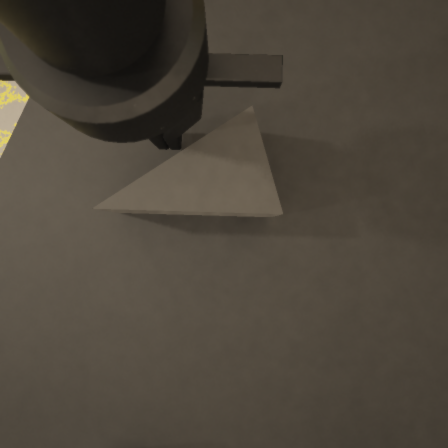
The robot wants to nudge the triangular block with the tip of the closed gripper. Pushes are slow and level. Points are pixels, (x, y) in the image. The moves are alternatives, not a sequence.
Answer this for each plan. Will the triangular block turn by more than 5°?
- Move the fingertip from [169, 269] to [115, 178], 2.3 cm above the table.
Yes
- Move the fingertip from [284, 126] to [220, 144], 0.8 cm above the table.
Yes
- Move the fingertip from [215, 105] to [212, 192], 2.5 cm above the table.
Yes
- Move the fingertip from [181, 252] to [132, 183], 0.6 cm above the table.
Yes
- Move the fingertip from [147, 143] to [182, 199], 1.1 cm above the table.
Yes
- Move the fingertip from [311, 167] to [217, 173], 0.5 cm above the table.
Yes
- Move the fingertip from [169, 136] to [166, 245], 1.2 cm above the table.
Yes
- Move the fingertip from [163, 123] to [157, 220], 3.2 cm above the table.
Yes
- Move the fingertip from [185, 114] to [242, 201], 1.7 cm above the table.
Yes
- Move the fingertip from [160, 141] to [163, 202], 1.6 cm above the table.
Yes
